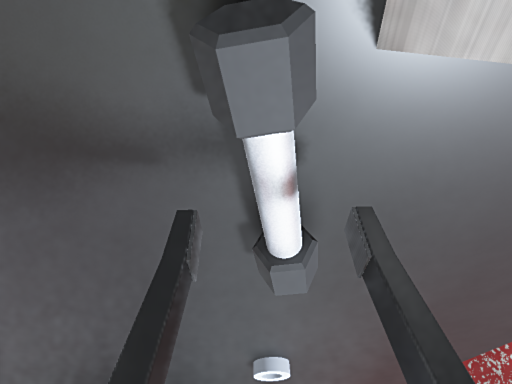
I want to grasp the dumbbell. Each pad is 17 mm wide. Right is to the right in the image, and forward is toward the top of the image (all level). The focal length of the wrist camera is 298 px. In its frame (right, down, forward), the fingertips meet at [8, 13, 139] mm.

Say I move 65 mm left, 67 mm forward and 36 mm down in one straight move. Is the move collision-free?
No
